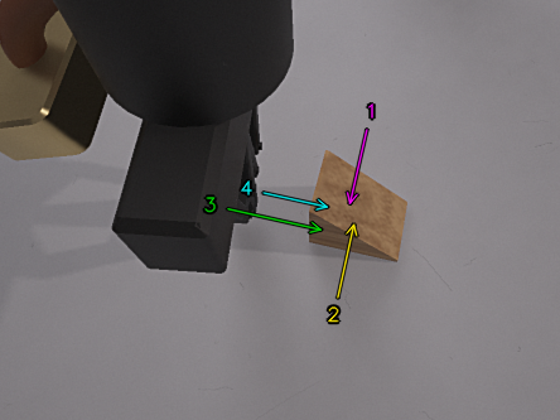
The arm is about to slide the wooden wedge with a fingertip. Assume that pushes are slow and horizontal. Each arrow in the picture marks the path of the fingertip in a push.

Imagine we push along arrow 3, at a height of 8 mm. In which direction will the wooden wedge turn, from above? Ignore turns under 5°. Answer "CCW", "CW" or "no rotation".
CCW
